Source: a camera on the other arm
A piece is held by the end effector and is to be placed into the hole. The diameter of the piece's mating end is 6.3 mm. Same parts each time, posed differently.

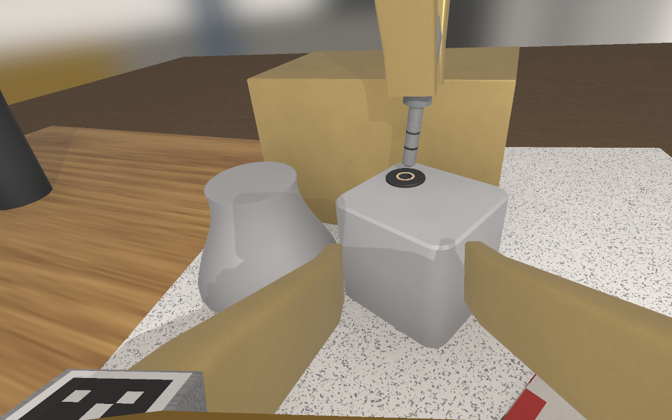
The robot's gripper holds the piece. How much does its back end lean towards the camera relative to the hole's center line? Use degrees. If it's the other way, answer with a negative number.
2
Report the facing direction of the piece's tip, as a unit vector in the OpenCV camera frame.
[-0.01, 0.82, 0.58]
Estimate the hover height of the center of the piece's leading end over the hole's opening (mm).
6.3

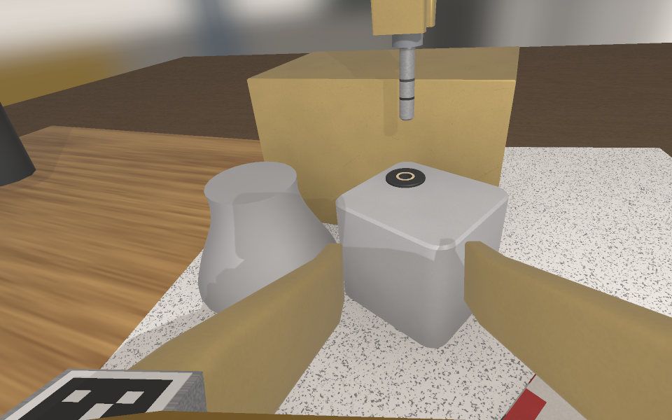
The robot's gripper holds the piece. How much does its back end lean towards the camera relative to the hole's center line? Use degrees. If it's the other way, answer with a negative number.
-1
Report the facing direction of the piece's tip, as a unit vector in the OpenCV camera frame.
[0.09, 0.86, 0.51]
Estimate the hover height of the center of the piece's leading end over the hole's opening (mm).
29.1

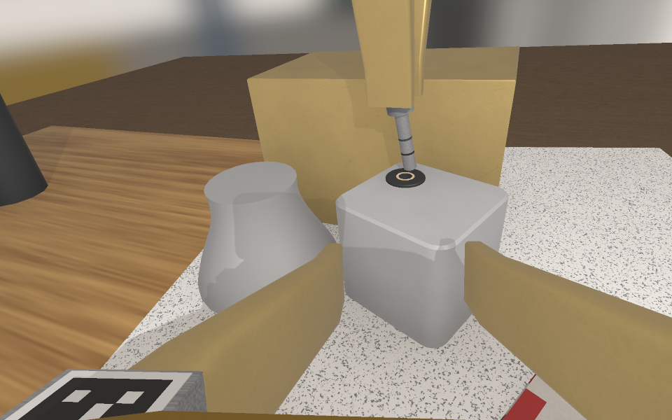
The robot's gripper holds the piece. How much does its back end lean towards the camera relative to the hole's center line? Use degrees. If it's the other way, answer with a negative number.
3
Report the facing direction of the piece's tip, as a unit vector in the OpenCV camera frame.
[0.25, 0.81, 0.53]
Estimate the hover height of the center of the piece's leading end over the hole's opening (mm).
1.6

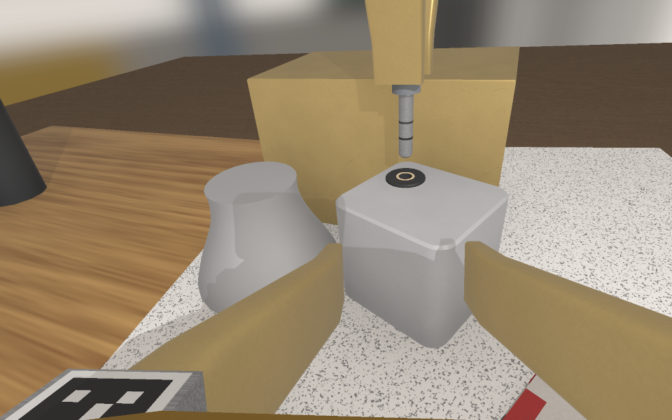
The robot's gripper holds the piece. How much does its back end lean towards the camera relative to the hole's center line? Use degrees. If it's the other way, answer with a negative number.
0
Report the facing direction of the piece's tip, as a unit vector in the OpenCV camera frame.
[0.09, 0.84, 0.53]
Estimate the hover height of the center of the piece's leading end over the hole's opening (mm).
10.7

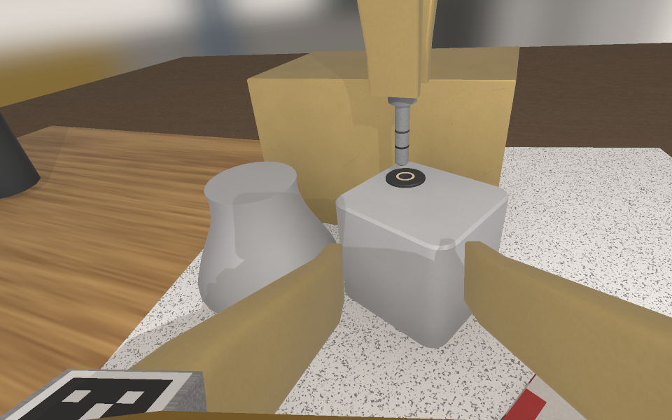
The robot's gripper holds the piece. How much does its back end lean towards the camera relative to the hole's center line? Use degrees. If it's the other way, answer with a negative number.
5
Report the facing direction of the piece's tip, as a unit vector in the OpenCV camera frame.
[0.09, 0.80, 0.60]
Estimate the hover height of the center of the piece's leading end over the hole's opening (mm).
8.6

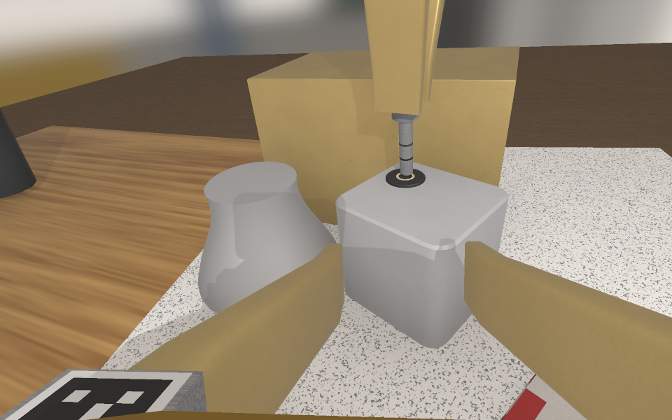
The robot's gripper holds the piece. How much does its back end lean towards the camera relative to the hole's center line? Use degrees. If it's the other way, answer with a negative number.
6
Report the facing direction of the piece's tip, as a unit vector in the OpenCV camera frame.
[0.13, 0.78, 0.62]
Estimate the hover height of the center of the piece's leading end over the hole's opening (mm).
0.4

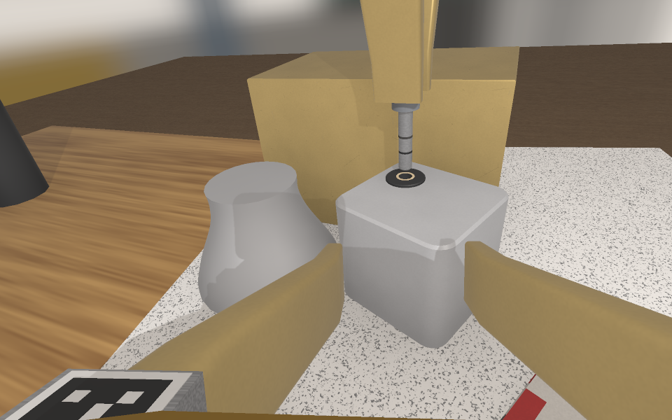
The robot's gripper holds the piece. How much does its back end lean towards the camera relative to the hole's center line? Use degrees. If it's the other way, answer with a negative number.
2
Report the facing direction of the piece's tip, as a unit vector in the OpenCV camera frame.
[0.10, 0.83, 0.55]
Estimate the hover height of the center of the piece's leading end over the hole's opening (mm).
4.0

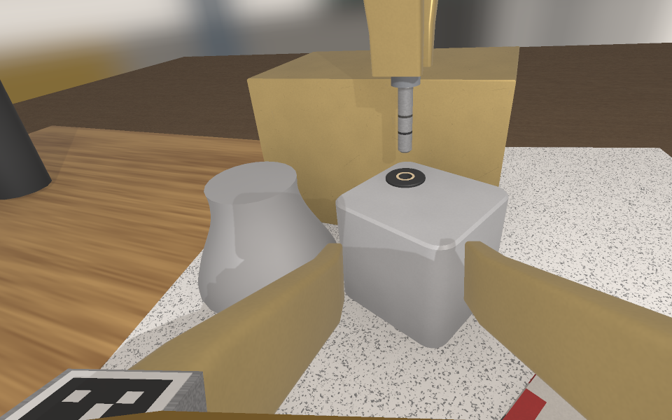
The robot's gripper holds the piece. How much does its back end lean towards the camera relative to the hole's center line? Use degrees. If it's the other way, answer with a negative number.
0
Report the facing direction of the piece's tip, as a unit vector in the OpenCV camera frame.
[0.09, 0.84, 0.53]
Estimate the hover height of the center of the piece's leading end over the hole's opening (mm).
14.5
